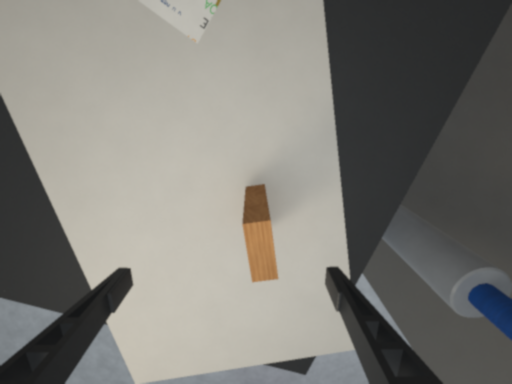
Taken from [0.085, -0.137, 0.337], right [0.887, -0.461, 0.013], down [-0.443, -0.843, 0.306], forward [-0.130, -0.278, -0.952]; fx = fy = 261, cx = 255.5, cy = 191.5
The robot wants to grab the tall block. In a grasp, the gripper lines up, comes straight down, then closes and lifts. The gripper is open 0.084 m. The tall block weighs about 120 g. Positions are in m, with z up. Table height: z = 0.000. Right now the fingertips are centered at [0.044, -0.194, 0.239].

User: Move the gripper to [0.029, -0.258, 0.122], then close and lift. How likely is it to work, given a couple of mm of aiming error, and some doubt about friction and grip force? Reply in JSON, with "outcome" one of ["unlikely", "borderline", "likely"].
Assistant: {"outcome": "unlikely"}

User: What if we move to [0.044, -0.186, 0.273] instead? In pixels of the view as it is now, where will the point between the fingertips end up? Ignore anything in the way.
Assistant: [207, 324]

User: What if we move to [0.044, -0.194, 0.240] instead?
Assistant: [229, 276]

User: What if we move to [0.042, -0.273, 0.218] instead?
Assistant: [293, 354]

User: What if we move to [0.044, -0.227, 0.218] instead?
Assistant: [262, 297]

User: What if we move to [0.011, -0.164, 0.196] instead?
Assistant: [160, 213]

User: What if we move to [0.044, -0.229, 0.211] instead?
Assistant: [263, 291]

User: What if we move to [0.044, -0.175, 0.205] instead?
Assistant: [217, 211]

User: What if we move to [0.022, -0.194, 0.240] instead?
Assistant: [184, 296]
